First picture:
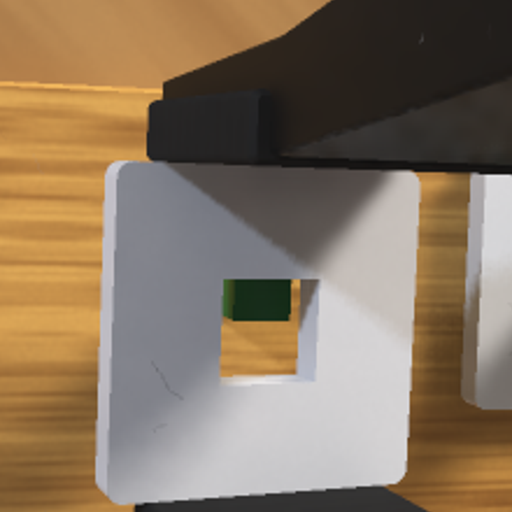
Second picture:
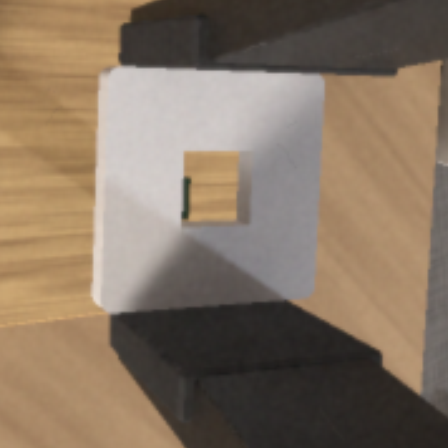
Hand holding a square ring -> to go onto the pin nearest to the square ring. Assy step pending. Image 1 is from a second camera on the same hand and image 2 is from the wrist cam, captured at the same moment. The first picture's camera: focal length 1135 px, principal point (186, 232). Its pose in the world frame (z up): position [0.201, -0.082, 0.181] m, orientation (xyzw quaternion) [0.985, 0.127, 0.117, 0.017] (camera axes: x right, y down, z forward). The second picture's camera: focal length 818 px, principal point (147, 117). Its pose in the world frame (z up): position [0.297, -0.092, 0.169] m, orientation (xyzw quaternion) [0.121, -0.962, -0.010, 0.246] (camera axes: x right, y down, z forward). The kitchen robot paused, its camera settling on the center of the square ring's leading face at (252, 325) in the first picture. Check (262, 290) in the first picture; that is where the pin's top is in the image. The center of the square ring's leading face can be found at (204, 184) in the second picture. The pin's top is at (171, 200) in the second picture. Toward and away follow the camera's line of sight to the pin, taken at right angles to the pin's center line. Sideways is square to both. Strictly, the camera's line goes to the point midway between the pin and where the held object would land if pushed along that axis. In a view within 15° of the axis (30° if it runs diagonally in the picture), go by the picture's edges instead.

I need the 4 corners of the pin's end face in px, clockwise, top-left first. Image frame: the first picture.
(234, 260), (292, 261), (290, 320), (232, 320)
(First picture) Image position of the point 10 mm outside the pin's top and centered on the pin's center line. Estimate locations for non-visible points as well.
(294, 303)
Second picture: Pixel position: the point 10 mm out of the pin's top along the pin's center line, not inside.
(209, 213)
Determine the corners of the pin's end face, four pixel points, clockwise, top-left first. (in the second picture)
(152, 179), (190, 177), (189, 220), (151, 222)
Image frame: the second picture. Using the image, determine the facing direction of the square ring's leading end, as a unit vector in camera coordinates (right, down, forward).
[-0.35, -0.07, 0.93]
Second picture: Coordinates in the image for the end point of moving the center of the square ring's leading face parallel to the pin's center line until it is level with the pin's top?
(186, 179)
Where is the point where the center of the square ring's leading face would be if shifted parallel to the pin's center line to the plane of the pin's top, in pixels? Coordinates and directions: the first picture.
(239, 318)
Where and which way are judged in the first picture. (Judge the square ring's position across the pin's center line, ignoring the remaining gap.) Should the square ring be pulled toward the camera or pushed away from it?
pushed
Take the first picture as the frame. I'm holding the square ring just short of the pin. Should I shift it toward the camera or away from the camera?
I should shift it away from the camera.
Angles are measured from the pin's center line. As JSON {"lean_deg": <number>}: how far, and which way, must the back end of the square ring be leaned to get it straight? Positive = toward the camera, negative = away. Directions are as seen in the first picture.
{"lean_deg": 7.1}
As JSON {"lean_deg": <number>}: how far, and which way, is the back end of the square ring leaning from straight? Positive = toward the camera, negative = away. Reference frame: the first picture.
{"lean_deg": -7.1}
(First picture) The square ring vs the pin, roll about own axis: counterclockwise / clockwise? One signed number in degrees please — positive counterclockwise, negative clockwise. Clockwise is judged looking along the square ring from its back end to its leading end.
-0.2
